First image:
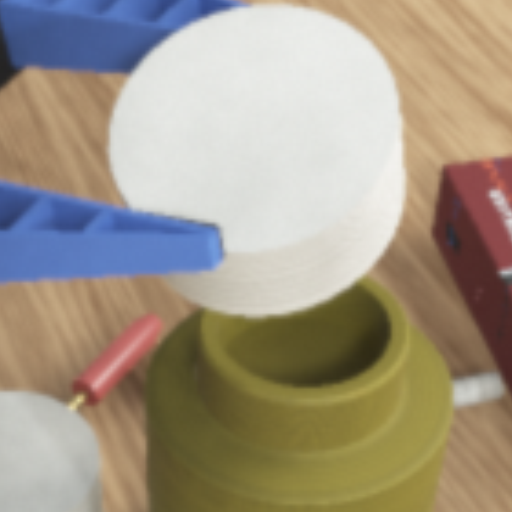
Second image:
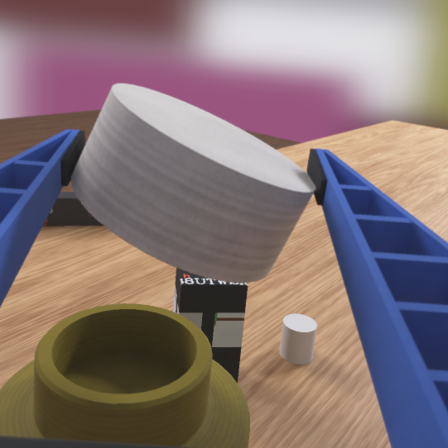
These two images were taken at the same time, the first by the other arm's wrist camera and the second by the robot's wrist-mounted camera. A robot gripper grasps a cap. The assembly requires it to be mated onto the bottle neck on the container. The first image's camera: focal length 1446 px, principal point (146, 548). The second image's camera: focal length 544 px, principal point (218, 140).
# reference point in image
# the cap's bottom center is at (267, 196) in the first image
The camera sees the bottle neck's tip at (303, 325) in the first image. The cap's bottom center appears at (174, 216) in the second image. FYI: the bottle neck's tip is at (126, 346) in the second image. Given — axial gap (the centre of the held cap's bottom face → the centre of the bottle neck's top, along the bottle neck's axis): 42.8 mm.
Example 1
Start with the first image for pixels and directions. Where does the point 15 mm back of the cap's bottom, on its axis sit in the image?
(257, 154)

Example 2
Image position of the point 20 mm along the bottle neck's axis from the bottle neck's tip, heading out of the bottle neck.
(309, 259)

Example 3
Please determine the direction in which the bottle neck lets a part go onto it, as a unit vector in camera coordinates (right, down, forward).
[0.02, 0.63, 0.78]

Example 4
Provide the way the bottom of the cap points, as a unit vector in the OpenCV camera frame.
[0.20, 0.34, 0.92]

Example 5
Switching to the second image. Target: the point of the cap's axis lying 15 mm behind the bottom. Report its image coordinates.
(199, 167)

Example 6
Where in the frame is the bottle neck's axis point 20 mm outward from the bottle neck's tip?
(129, 282)

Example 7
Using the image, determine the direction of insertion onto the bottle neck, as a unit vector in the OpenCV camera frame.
[-0.09, 0.97, 0.21]

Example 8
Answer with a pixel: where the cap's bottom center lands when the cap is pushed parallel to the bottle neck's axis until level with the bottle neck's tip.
(163, 361)

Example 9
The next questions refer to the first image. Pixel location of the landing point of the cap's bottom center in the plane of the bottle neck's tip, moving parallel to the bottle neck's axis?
(259, 346)

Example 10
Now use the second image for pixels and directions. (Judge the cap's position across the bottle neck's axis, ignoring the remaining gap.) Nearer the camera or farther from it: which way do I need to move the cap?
Farther from it.

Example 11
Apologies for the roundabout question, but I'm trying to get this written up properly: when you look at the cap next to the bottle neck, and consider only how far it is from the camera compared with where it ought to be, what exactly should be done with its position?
Move it farther from the camera

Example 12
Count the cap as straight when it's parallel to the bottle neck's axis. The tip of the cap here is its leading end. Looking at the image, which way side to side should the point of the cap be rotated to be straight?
Right

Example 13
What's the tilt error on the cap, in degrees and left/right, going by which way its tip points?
21.4° left
